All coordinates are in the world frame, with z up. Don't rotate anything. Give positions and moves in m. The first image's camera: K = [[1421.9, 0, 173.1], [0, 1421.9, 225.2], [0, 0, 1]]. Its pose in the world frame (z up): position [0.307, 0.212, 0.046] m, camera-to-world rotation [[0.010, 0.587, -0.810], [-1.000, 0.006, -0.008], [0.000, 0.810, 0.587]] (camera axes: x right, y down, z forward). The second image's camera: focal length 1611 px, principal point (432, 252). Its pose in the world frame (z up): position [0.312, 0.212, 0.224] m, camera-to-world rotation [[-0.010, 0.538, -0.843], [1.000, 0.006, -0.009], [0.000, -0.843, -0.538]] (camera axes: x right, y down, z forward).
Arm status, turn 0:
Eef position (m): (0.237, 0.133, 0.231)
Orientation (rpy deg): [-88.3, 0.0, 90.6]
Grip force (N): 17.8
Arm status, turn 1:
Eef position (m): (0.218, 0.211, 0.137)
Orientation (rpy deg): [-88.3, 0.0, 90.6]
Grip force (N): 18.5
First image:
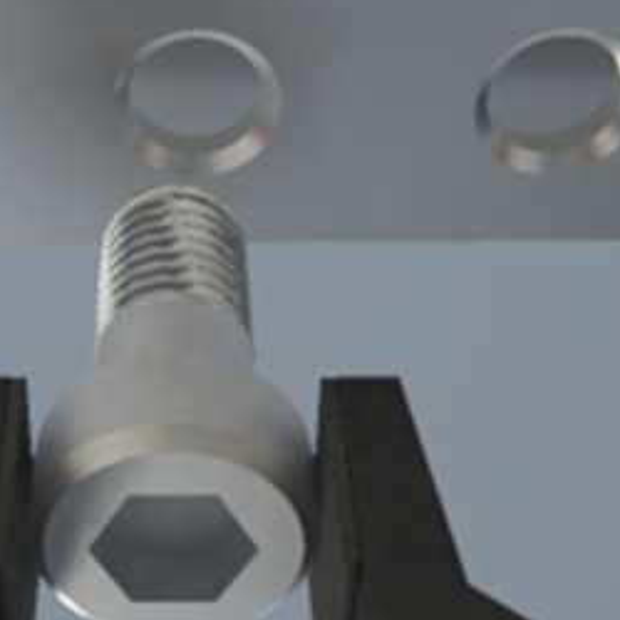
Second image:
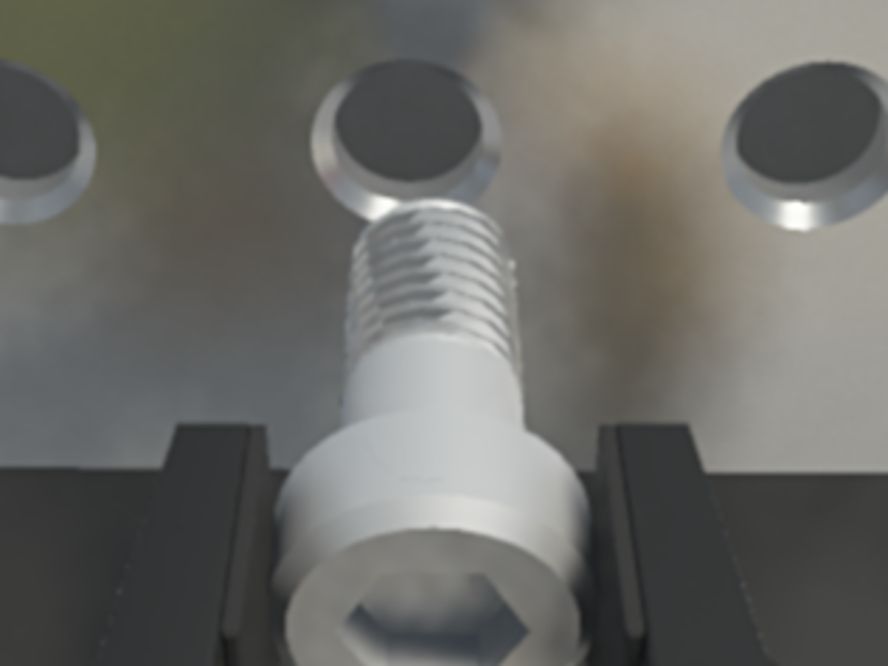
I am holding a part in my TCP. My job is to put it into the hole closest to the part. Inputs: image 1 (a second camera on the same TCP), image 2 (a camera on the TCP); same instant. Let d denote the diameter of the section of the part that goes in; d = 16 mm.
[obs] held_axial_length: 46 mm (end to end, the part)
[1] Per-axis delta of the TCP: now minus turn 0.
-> (-0.019, 0.078, -0.094)
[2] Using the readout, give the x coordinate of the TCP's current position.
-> 0.218 m
